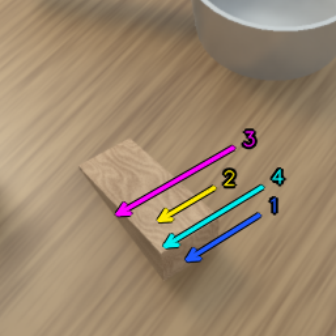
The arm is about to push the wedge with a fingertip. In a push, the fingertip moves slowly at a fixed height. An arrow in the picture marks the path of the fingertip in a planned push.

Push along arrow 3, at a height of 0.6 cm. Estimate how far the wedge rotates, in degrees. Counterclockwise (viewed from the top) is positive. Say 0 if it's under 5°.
46
